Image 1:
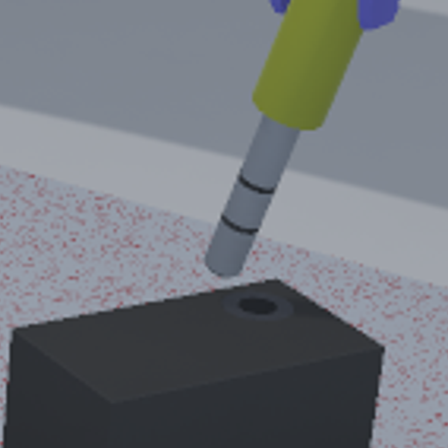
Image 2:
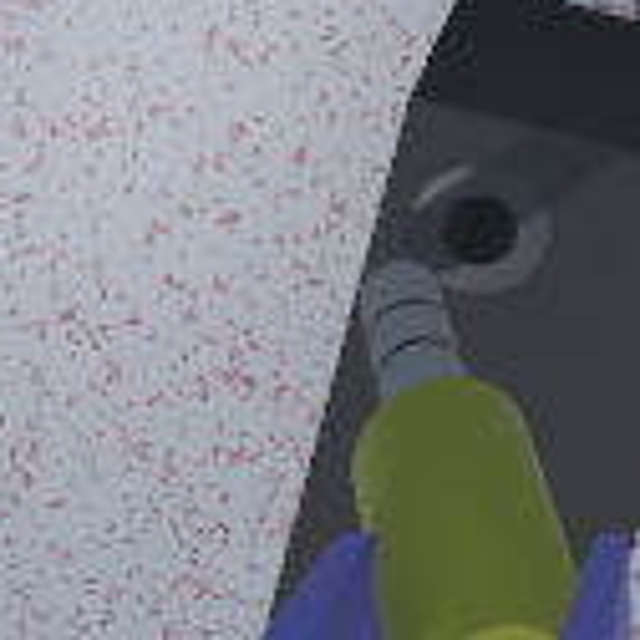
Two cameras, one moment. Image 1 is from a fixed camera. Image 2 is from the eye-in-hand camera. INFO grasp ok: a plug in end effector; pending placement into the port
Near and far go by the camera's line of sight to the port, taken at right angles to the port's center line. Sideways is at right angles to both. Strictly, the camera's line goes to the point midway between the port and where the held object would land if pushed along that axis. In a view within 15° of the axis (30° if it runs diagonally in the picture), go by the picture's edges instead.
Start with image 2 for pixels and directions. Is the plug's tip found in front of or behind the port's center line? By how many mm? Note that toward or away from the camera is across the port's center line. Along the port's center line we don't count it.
5 mm behind

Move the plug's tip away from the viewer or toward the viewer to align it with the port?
toward

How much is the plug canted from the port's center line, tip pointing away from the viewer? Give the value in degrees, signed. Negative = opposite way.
9

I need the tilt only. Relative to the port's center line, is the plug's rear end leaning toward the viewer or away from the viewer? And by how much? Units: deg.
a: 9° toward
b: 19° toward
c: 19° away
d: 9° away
a

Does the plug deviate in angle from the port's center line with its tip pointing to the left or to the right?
left
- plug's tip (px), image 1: x=220, y=269
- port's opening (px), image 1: x=257, y=306
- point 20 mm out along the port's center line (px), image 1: x=271, y=187
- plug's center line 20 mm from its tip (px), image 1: x=265, y=163
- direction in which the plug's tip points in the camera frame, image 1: [-0.28, 0.74, 0.61]
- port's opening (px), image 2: x=479, y=230
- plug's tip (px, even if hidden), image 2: x=398, y=293
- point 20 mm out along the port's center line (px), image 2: x=440, y=343
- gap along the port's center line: 5 mm
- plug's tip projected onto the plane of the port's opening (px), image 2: x=409, y=265
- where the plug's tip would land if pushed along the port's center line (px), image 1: x=217, y=299
